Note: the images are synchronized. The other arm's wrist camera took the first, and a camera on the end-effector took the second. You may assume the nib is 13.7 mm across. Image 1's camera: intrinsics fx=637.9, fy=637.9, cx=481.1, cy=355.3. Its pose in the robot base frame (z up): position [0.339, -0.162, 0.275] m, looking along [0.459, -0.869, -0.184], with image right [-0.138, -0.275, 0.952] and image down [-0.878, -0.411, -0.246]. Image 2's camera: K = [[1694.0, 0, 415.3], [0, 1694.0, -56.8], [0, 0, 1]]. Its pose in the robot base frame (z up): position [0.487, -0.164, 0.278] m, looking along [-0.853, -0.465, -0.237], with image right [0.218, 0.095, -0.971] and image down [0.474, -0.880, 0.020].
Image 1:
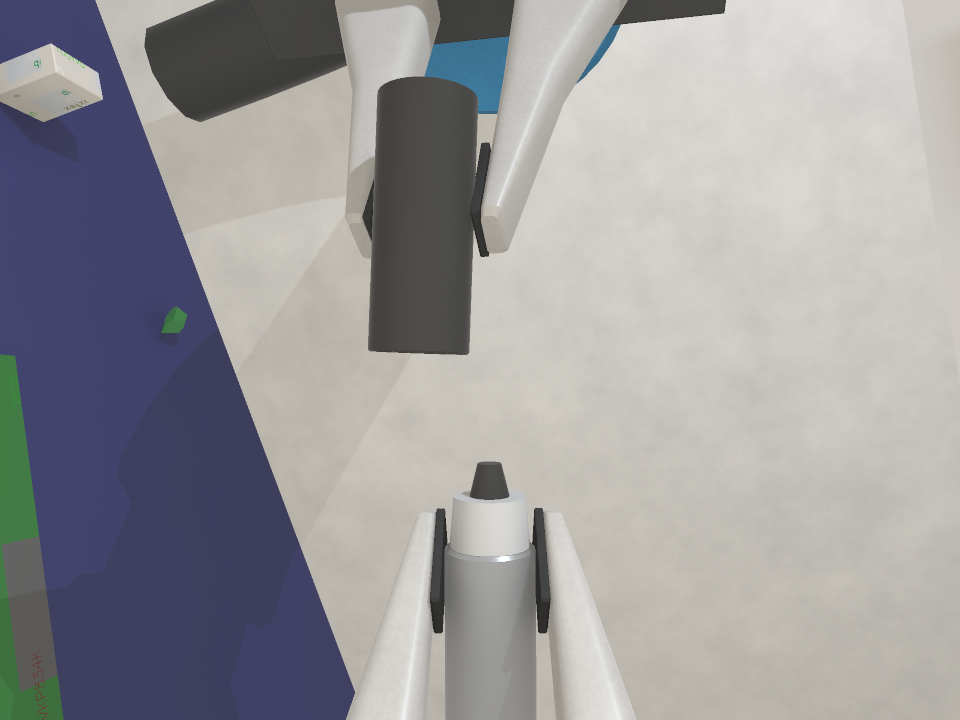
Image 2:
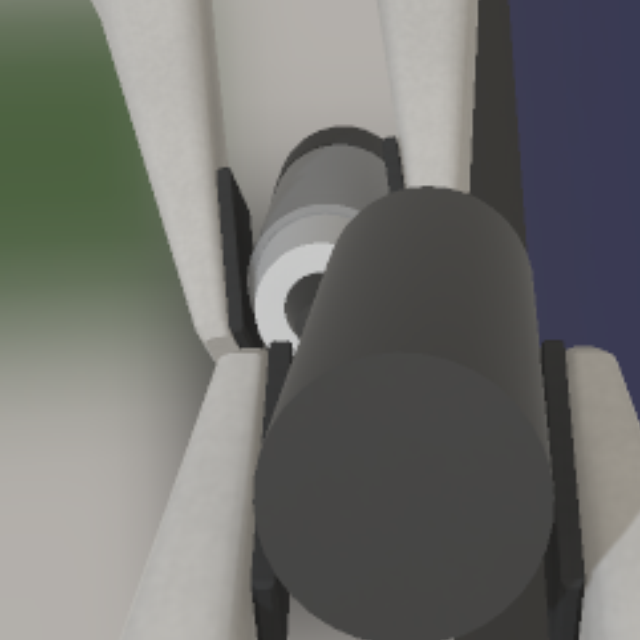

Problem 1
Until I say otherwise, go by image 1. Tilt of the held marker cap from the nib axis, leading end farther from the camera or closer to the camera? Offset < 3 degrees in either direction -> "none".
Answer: none
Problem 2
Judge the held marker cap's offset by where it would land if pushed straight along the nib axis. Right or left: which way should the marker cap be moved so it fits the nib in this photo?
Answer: right
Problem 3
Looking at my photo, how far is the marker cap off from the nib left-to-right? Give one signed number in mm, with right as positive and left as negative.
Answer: -11.5 mm
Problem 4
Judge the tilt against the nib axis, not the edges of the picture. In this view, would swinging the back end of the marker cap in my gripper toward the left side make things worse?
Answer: No
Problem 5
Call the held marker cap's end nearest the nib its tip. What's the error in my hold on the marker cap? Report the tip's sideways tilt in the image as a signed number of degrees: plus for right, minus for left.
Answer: -2°
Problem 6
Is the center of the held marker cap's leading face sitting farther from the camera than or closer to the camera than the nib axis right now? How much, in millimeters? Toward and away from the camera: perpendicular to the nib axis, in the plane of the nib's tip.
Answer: closer, 6.3 mm
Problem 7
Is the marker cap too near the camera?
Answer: Yes
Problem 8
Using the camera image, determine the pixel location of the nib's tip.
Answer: x=489, y=463
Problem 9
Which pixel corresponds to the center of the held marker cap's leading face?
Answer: x=418, y=353
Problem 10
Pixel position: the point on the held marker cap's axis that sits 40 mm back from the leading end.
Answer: x=427, y=104
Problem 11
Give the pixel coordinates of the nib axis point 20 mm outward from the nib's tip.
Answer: x=488, y=345
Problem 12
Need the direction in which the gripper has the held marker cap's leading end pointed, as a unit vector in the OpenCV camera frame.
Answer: [-0.04, 1.00, -0.01]
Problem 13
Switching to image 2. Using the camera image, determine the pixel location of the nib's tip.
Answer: x=318, y=326
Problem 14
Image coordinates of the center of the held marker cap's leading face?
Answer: x=429, y=288
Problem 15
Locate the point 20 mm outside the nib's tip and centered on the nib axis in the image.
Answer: x=303, y=405
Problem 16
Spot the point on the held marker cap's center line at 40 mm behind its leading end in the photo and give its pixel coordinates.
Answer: x=403, y=493
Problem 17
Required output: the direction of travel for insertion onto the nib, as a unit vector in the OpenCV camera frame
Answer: [0.00, -0.08, 1.00]
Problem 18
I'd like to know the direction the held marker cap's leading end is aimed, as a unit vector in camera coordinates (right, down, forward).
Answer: [0.04, -0.07, 1.00]
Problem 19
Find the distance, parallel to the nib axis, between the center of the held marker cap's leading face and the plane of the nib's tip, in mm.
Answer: 18.6 mm
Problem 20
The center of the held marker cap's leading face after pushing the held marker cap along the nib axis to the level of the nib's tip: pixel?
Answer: x=427, y=228
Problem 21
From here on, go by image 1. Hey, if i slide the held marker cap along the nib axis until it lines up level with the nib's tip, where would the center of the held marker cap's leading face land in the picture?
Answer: x=419, y=469
